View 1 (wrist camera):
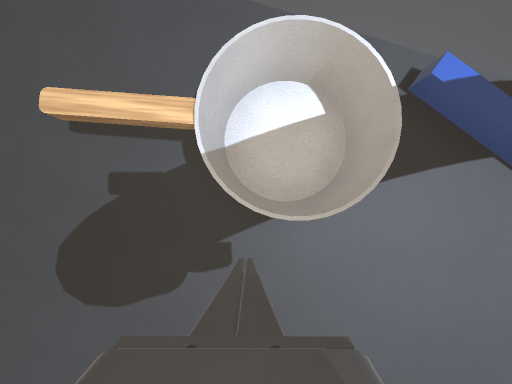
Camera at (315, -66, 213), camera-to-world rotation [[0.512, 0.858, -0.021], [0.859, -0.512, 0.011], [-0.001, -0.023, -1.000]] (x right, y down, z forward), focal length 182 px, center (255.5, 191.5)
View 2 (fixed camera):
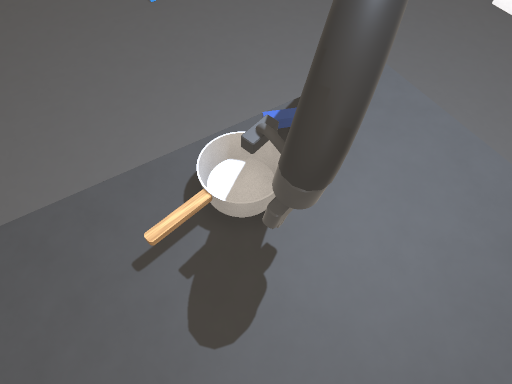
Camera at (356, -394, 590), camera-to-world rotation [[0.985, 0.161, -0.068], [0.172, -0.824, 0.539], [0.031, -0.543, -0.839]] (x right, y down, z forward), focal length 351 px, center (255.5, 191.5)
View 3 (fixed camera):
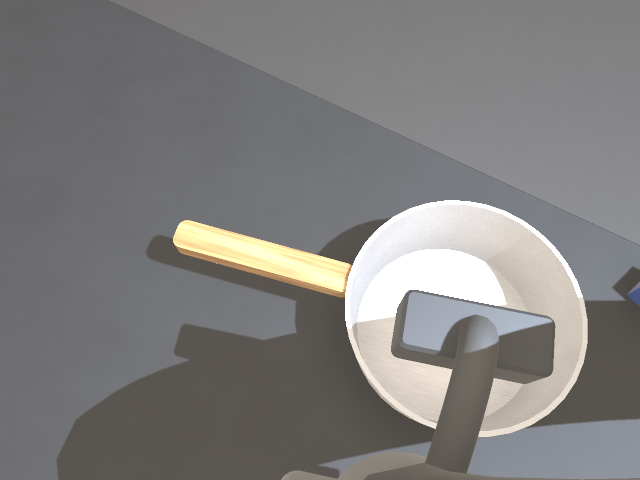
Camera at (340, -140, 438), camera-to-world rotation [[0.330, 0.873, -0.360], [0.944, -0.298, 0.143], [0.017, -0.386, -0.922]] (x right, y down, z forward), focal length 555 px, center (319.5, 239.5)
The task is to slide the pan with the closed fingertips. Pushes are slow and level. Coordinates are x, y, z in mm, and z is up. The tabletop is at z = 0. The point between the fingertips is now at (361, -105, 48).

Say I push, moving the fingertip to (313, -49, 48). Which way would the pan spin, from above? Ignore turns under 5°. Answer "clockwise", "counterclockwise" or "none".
none
